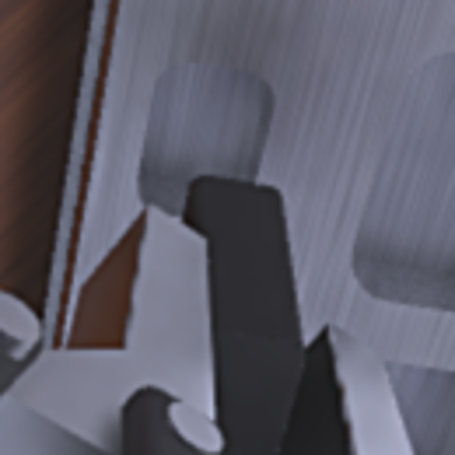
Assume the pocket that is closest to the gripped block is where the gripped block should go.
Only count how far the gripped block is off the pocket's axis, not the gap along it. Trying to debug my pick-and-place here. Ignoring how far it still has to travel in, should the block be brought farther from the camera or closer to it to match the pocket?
Closer
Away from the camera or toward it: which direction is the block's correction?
Toward the camera.
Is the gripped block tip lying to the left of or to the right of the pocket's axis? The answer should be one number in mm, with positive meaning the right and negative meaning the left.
1.7
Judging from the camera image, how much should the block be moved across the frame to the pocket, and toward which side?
1.7 mm toward the left
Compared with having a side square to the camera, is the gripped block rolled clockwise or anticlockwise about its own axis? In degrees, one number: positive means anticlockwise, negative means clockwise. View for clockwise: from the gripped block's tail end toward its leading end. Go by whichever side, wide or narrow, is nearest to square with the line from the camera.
-14.7
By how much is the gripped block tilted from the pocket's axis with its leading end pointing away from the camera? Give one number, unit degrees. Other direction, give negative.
0.0
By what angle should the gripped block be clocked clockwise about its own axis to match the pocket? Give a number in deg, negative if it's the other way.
0.0
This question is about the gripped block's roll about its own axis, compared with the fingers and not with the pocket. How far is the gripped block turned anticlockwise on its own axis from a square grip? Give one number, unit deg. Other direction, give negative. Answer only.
25.9
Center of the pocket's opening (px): x=204, y=145
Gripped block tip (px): x=223, y=245
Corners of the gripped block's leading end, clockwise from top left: x=191, y=171, x=287, y=187, x=254, y=314, x=163, y=300
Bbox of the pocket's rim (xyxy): [130, 56, 281, 228]
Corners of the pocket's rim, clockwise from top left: x=160, y=56, x=281, y=78, x=245, y=228, x=130, y=209
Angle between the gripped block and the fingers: 1.6°
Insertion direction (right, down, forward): [0.00, -0.55, 0.84]
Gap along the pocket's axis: 20.8 mm
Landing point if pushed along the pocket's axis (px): x=218, y=161
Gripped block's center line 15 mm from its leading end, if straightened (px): x=228, y=320
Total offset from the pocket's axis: 2.7 mm
